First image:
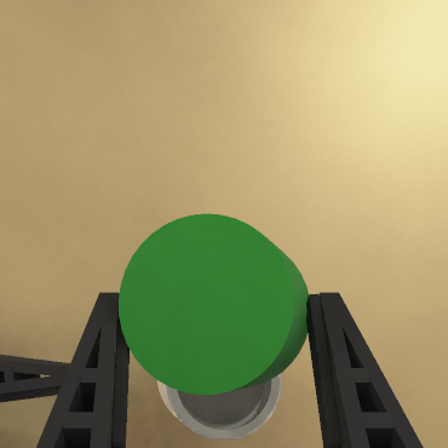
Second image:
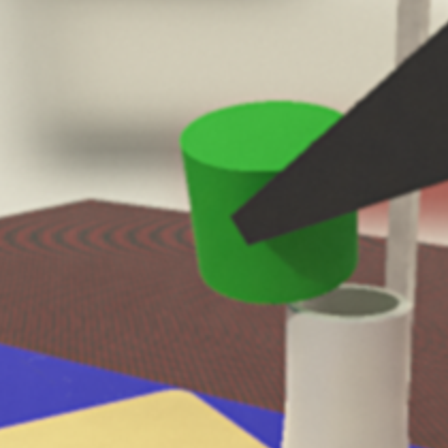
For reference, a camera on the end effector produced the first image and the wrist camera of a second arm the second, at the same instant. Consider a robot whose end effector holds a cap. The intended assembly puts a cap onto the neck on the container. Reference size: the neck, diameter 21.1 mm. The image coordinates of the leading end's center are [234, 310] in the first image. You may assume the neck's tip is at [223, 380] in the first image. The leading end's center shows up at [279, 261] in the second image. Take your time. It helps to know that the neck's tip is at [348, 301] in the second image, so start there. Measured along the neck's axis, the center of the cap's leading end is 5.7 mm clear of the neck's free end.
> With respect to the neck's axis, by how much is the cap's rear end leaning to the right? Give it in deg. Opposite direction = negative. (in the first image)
-16
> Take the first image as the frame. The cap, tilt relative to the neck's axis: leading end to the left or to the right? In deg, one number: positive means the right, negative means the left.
16
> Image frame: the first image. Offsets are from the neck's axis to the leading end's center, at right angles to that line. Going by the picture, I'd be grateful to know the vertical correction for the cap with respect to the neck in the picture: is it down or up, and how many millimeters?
Down, 12.3 mm
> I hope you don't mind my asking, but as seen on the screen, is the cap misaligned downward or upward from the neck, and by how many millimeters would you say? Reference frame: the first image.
Upward, 12.3 mm
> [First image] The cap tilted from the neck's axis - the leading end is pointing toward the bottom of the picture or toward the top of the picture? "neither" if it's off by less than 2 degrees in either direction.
neither
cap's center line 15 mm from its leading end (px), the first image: [214, 305]
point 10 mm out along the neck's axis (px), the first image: [227, 382]
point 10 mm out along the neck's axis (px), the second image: [350, 242]
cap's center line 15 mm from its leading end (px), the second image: [272, 178]
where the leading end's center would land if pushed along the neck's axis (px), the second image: [279, 294]
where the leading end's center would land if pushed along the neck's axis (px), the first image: [231, 312]
